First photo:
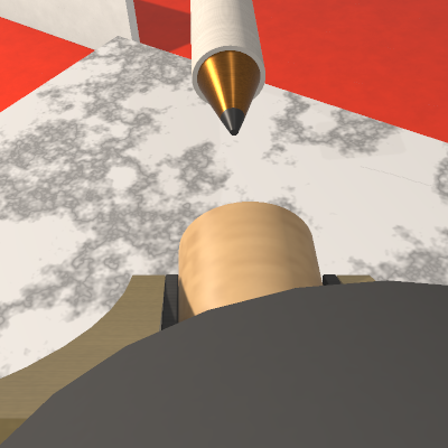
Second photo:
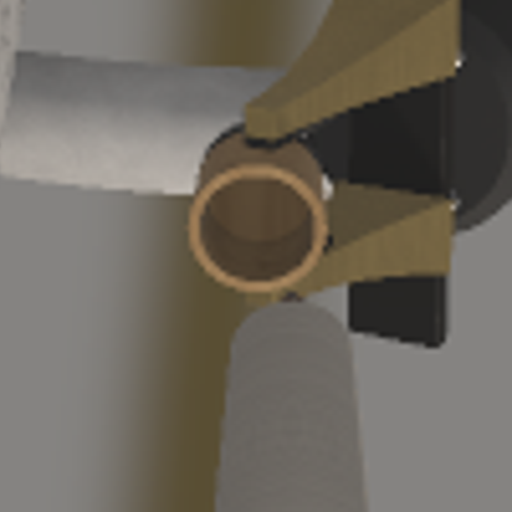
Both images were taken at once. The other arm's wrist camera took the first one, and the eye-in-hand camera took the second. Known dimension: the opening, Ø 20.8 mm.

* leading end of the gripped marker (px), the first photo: (234, 132)
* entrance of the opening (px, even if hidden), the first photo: (246, 250)
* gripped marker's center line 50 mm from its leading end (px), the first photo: (223, 21)
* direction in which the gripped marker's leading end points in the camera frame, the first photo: [0.00, 0.62, -0.78]
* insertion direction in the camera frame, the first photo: [0.00, 0.62, -0.78]
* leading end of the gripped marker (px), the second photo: (292, 295)
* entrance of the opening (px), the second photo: (257, 229)
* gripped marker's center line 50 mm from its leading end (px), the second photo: (292, 454)
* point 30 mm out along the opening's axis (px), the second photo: (252, 297)
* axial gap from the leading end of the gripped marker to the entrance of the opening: 28 mm
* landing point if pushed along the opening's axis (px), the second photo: (292, 233)
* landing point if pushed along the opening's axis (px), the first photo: (243, 226)
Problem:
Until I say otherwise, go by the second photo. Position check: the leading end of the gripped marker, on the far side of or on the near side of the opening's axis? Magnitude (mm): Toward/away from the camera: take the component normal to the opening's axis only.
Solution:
far side, 1 mm
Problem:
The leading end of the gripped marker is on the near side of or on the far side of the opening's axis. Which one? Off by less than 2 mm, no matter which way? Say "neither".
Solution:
neither
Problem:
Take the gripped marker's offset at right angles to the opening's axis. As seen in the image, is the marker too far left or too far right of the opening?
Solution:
Too far right
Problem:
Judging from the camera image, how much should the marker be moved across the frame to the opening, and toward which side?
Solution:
6 mm toward the left
